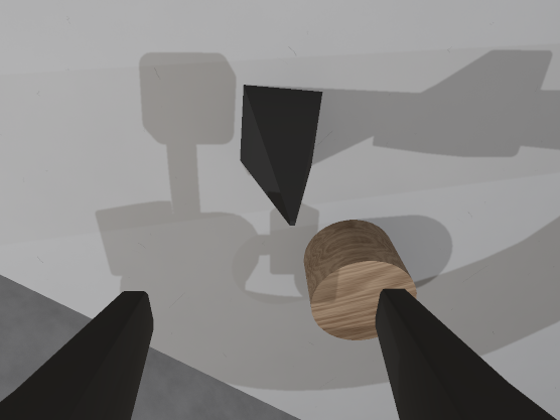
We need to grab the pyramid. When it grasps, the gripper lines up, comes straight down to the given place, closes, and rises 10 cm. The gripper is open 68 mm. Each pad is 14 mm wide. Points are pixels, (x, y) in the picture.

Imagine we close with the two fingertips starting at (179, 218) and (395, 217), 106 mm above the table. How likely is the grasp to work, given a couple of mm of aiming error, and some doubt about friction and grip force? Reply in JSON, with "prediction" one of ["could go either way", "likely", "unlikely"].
{"prediction": "could go either way"}
